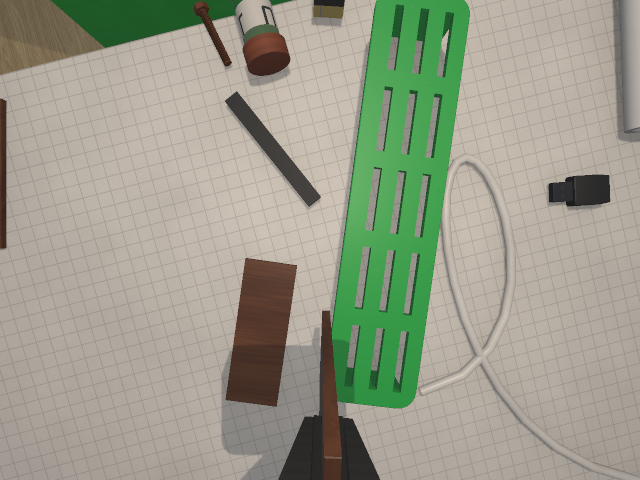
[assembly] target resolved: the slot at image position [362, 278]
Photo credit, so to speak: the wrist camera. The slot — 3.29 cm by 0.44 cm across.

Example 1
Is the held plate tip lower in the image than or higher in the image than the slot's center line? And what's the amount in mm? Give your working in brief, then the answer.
Tip at (324, 344), slot at (362, 278)
Gap along the axis ≈ 24.8 mm
Pushed straight in, it lands at (322, 328)
Its miss has a component of 50.2 px toward the bottom of the picture
Scale that way ≈ 1.9 px/mm
Offset = 50.2 / 1.9 = 26.4 mm
=> Lower, 26.4 mm
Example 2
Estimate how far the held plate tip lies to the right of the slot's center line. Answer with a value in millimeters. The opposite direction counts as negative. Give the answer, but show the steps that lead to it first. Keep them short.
Tip at (324, 344), slot at (362, 278)
Gap along the axis ≈ 24.8 mm
Pushed straight in, it lands at (322, 328)
Its miss has a component of 39.9 px to the left
Scale that way ≈ 1.91 px/mm
Offset = 39.9 / 1.91 = 20.9 mm
=> -20.9
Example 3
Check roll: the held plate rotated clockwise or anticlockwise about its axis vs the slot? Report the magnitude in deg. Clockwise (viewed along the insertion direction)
Anticlockwise, 5 degrees
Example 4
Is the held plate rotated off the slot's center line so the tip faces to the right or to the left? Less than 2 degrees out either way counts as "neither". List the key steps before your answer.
Tip at (324, 344)
50 mm back along its center line: (326, 411)
If it were straight, that would be at (330, 401)
The difference has a component of 4.2 px to the left
At about 3.28 px/mm, that's 4.2 / 3.28 = 1.3 mm
Its rear end leans asin(1.3 / 50) = 1° that way, so its tip points to the right
=> neither
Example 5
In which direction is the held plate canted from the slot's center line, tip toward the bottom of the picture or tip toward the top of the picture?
Up
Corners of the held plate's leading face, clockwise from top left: (322, 310), (329, 310), (326, 378), (319, 378)
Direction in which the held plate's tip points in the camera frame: [0.00, -0.10, 0.99]
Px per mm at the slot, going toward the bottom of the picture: 1.9
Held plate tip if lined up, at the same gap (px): (371, 286)
